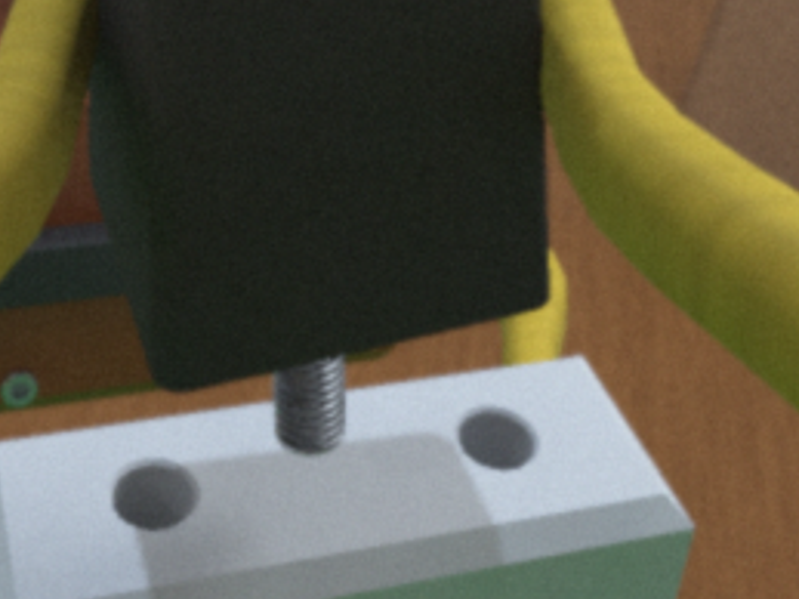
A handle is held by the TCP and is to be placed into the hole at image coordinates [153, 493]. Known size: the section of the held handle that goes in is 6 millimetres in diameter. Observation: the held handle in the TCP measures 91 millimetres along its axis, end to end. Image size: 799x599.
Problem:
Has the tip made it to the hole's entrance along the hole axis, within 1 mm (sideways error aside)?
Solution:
no
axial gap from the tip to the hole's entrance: 7.8 mm
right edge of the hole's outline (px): (195, 497)
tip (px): (310, 431)
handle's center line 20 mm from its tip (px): (304, 228)
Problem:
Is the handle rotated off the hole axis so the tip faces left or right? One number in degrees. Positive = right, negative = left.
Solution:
+7
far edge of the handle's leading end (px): (311, 405)
